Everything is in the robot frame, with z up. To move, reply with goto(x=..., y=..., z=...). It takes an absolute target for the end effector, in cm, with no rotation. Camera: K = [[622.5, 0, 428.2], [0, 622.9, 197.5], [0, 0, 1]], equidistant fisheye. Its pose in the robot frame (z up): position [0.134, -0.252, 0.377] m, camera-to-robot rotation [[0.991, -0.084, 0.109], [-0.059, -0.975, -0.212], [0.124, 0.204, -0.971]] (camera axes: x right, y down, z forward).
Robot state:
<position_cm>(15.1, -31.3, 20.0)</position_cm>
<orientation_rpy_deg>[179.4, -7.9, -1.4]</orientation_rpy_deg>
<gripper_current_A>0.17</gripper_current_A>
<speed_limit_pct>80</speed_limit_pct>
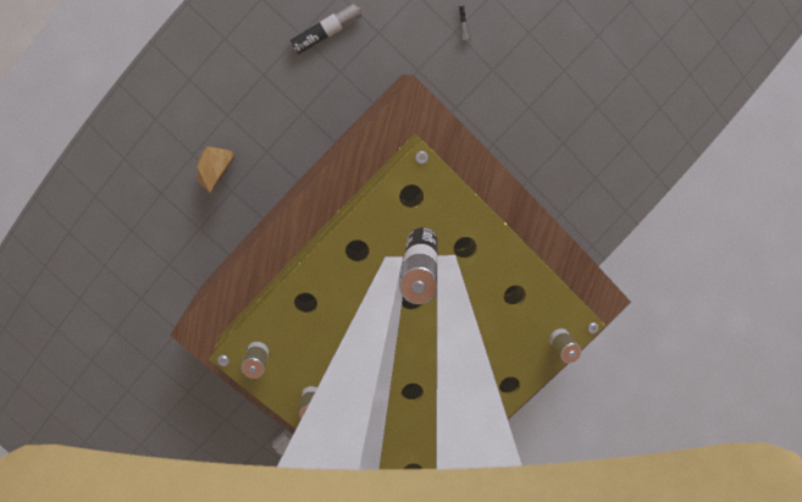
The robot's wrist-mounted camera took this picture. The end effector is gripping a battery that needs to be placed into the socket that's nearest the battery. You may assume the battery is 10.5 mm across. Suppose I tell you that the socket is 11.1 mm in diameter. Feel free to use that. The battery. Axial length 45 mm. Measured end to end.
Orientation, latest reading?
[179.4, -7.9, -1.4]
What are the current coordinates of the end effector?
(15.1, -31.3, 20.0)
